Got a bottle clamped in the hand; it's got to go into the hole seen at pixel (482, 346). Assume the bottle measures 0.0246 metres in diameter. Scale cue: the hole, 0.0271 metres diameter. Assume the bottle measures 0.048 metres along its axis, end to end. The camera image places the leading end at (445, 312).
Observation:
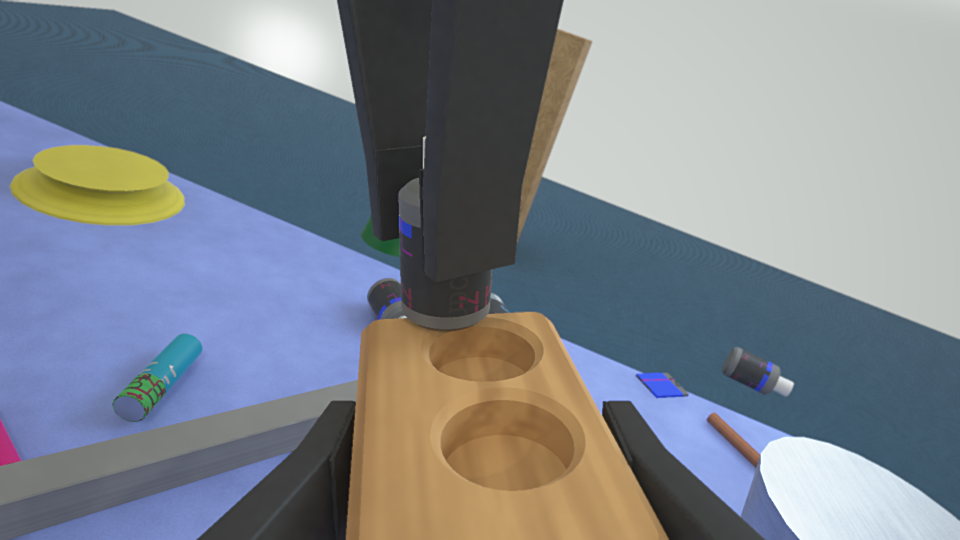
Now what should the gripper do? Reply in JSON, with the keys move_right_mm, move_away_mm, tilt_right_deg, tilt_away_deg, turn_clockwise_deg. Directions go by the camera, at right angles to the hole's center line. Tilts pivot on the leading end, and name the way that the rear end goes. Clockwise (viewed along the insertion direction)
{"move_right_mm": 9.9, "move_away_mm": -17.1, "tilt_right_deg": -1, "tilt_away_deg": 2, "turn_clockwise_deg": 0}
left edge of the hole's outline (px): (428, 345)
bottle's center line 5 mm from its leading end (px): (445, 296)
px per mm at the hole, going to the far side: 2.1
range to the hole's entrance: 14.8 cm
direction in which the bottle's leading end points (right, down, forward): [-0.04, 0.90, 0.43]

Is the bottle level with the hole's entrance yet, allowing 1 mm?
yes
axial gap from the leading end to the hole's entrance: 0.5 mm
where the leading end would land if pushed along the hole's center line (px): (445, 313)
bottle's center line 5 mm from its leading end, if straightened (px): (445, 296)
